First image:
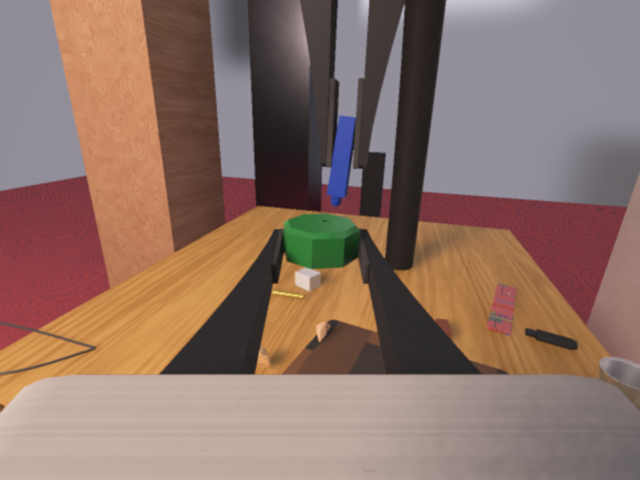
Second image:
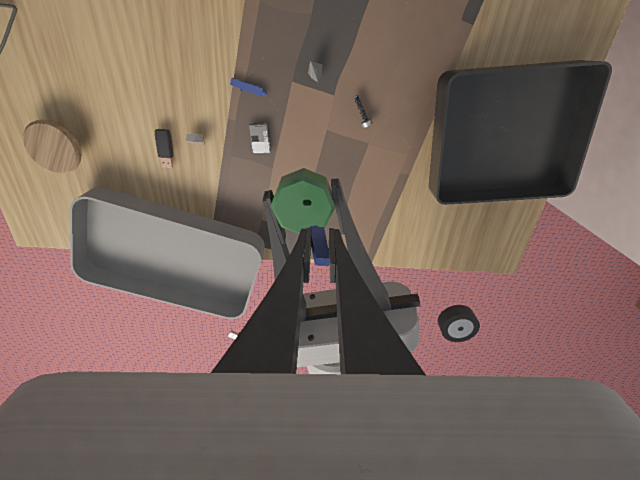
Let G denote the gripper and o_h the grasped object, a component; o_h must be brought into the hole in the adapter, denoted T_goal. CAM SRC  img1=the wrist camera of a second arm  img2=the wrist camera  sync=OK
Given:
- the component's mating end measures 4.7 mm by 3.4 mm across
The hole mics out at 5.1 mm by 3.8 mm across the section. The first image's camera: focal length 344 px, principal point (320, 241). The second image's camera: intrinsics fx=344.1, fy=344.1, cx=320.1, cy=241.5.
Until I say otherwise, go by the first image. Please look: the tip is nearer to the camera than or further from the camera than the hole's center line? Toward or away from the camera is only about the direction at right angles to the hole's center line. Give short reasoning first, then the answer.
The first image: tip at (335, 205), hole at (327, 220)
The second image: tip at (315, 226), hole at (307, 202)
Let g be the gap along the axis, d the offset away from the first image's camera, and s the offset to the right in the first image
s ≈ 3.2 mm
In the first image it looks 6.7 mm out along the axis: 0.96 g + 0.29 d = 6.7
In the second image it looks 12.8 mm out along the axis: 0.39 g - 0.89 d - 0.24 s = 12.8
Solving: g = 10.2 mm, d = -10.8 mm
=> Nearer
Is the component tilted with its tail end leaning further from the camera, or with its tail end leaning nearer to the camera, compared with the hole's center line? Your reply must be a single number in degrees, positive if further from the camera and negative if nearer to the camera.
0
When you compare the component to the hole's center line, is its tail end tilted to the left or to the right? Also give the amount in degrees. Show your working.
Tip at (335, 205)
30 mm back along its center line: (345, 135)
If it were straight, that would be at (338, 134)
The difference has a component of 7.6 px to the right
At about 2.44 px/mm, that's 7.6 / 2.44 = 3.1 mm
Its tail end leans asin(3.1 / 30) = 6° that way, so its tip points to the left
=> Right, 6°
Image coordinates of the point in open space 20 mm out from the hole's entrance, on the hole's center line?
(329, 179)
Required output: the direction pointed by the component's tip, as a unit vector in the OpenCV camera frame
[-0.13, 0.93, 0.34]
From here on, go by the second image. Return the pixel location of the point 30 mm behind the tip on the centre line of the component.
(320, 254)
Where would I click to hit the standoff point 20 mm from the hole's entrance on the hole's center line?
(305, 218)
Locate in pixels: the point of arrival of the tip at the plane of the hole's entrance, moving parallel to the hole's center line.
(315, 218)
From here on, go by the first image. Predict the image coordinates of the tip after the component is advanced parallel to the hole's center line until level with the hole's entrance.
(334, 227)
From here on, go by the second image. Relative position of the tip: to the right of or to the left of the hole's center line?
Right
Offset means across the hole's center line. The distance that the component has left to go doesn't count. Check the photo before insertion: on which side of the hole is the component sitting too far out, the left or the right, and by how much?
The right, 5.6 mm
